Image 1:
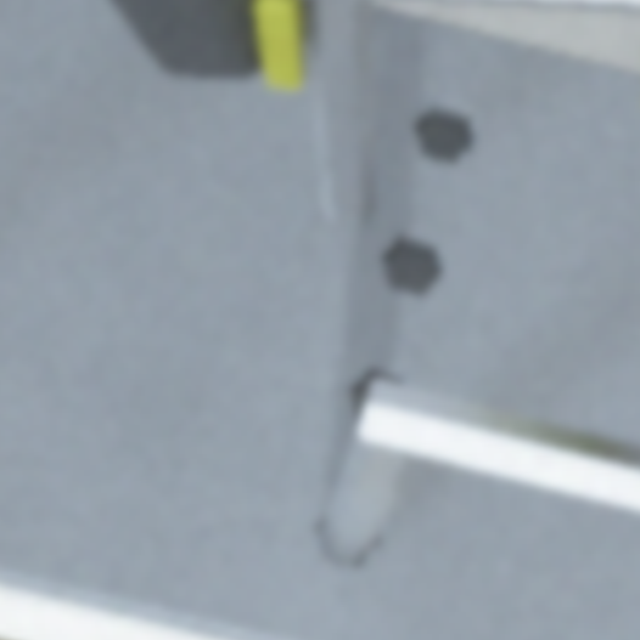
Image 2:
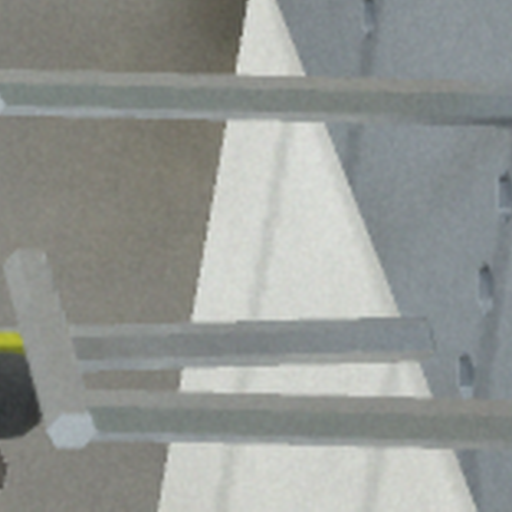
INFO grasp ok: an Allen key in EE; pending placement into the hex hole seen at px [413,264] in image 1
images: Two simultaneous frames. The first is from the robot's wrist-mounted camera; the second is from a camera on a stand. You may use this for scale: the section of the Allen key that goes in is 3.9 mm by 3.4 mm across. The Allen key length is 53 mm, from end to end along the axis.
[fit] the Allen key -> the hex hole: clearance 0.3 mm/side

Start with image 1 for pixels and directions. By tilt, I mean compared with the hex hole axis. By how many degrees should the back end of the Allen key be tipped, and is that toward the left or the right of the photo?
4°, toward the right.
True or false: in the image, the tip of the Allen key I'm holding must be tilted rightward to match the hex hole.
False
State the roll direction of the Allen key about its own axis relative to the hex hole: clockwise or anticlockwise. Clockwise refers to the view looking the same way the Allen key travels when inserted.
Anticlockwise
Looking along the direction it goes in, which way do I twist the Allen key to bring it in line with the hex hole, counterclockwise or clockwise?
Twist it 10° clockwise.
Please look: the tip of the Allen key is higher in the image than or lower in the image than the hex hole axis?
Higher
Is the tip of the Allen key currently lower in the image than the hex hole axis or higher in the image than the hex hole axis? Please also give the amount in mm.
2.5 mm higher
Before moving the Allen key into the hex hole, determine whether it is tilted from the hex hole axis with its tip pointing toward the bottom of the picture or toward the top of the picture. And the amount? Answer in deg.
1° down
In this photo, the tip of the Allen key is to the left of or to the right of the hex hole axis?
Left
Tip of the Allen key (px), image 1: [349, 207]
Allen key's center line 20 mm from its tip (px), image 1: [345, 125]
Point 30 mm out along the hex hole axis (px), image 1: [452, 157]
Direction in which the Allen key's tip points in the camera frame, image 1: [-0.02, 0.16, 0.99]
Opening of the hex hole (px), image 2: [485, 288]
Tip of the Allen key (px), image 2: [427, 338]
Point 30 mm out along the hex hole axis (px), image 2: [142, 280]
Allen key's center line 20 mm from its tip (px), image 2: [200, 345]
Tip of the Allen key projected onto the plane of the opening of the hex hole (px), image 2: [499, 340]
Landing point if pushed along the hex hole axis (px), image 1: [344, 228]
